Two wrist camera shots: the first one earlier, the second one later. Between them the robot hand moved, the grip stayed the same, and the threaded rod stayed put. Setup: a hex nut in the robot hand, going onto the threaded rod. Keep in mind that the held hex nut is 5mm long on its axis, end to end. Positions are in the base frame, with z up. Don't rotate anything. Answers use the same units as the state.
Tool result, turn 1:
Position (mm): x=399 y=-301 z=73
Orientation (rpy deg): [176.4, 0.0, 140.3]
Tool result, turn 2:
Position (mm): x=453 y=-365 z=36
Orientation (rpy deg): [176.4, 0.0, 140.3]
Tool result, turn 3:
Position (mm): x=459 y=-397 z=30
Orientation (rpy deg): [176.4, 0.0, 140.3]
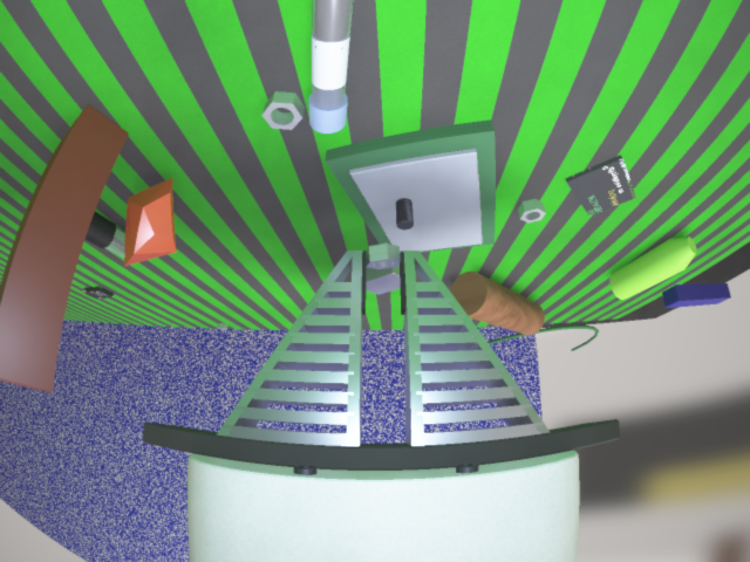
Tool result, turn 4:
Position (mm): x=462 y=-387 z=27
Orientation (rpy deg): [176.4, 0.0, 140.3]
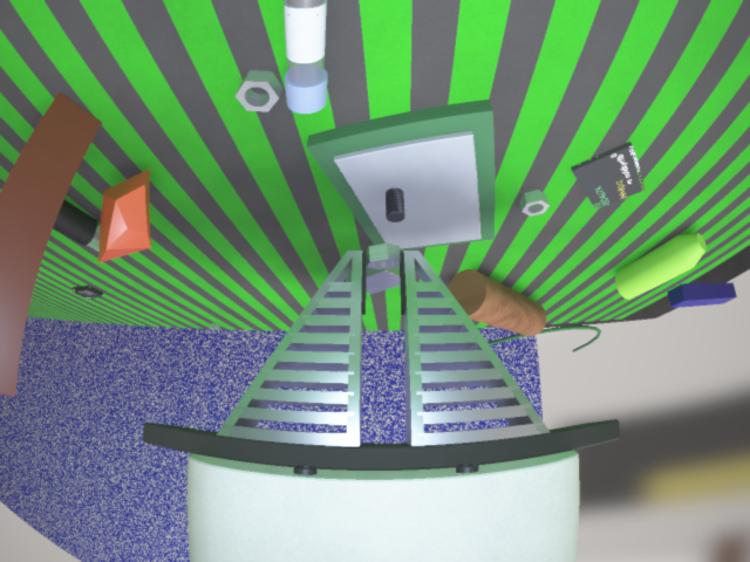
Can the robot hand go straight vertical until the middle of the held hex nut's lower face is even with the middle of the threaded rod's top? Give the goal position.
x=462 y=-387 z=19
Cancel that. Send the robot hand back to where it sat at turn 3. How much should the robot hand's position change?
x=-3 y=-10 z=3
